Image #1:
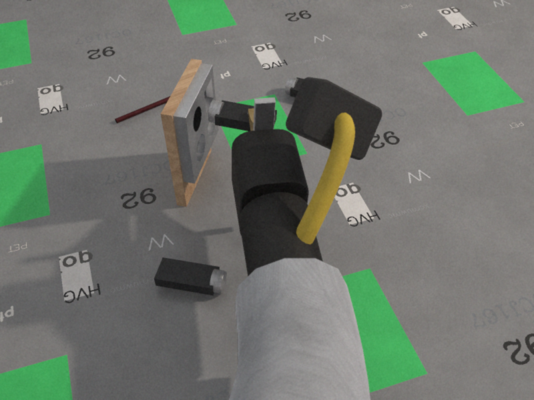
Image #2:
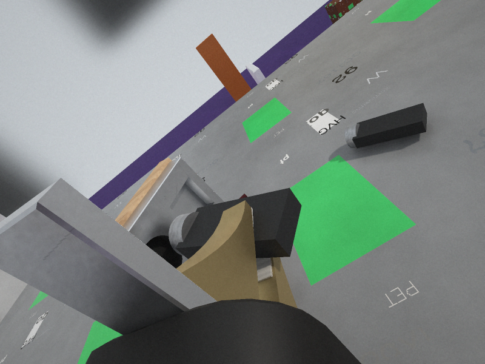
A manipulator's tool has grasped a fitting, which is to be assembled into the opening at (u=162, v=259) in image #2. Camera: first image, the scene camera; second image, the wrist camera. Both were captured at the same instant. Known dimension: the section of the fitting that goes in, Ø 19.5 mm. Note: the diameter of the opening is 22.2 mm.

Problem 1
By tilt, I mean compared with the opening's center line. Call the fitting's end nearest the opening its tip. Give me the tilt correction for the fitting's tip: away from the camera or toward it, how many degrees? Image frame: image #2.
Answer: Away from the camera, 3°
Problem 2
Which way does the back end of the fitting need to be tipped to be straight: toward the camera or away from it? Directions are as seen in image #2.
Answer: The back end needs to be tipped toward the camera.
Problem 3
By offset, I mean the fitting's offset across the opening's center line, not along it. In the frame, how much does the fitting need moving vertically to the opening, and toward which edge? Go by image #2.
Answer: 10 mm, toward the bottom edge
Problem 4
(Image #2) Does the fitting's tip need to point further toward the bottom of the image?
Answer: Yes
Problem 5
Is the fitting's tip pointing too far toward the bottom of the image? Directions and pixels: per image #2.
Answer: No
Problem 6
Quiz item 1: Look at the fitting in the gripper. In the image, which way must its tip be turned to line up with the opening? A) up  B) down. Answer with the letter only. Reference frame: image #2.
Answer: B
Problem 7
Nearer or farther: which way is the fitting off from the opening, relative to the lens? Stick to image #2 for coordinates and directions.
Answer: Farther
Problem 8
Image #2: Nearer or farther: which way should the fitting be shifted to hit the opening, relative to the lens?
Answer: Nearer
